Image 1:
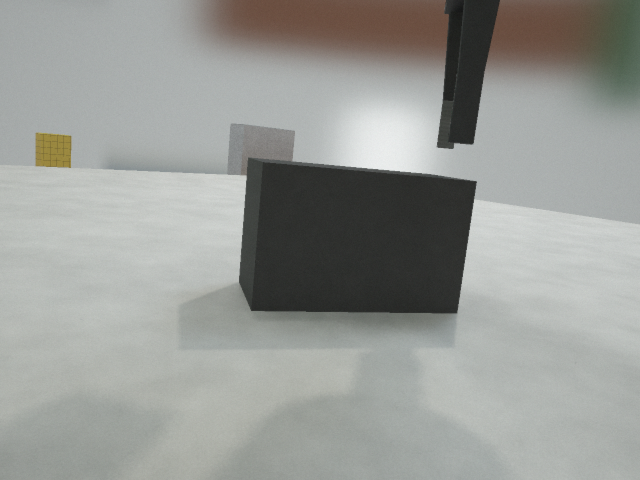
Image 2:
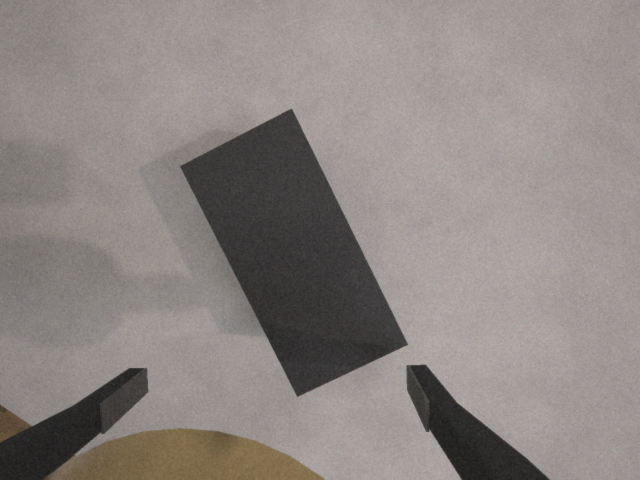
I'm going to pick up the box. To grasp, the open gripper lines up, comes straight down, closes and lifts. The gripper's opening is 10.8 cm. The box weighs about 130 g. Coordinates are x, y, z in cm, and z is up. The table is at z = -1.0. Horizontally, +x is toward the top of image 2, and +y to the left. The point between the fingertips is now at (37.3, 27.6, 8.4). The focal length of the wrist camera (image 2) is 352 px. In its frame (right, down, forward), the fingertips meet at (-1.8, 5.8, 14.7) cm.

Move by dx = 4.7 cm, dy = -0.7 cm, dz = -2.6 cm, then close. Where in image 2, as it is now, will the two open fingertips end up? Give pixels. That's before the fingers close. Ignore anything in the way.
(187, 260) and (410, 256)

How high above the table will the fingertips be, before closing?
6.8 cm

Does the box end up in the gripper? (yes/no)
yes

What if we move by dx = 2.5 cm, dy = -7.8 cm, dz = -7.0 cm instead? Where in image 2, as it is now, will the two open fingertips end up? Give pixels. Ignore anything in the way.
(331, 289) and (511, 286)

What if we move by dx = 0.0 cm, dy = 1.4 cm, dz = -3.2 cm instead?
(153, 351) and (365, 349)
